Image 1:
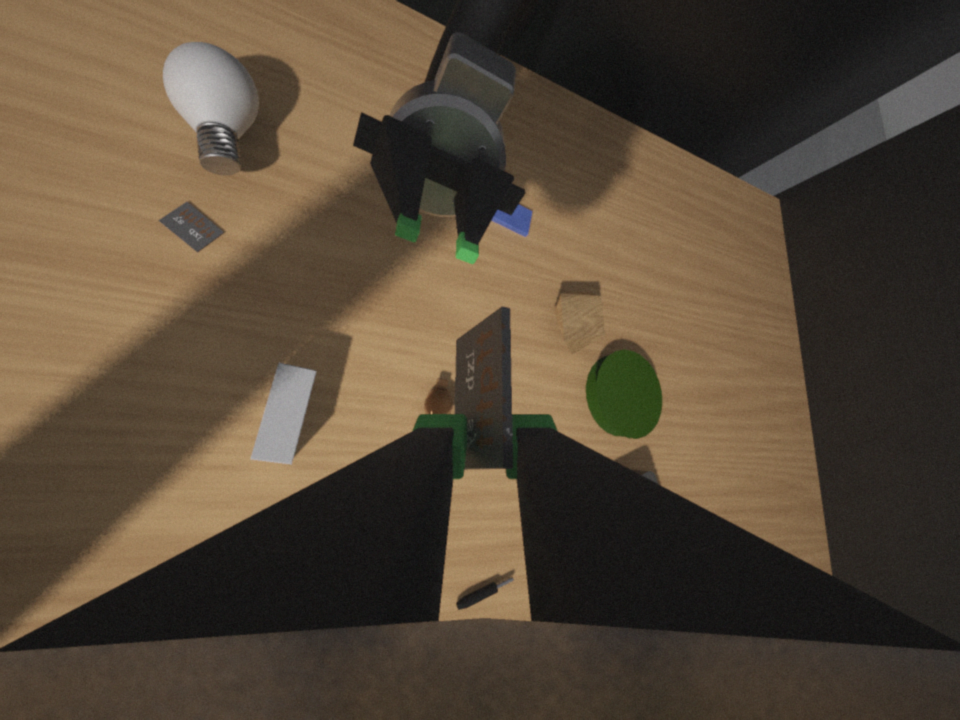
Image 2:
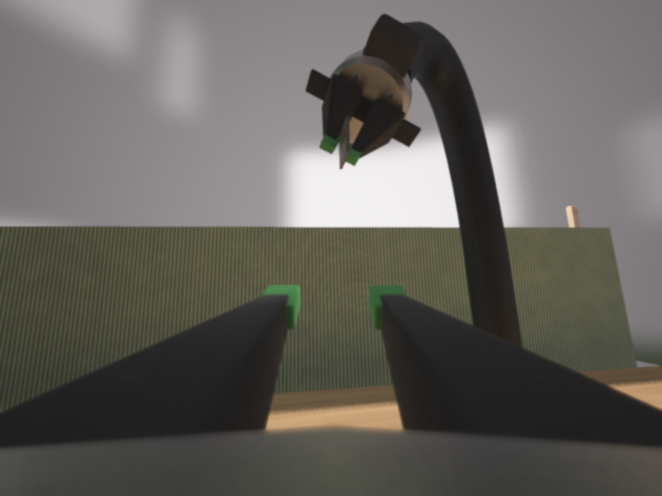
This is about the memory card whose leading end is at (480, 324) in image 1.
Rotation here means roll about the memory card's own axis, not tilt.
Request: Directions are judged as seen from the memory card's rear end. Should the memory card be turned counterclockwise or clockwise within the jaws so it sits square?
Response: counterclockwise
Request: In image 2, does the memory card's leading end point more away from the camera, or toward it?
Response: toward
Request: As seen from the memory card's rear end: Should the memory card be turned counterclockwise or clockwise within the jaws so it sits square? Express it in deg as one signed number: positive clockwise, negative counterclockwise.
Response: -26.5
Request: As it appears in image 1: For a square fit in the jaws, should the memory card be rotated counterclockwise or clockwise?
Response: counterclockwise
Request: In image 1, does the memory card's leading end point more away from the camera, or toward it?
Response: away
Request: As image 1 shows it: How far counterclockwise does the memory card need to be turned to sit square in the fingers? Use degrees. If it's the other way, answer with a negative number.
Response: 26.5
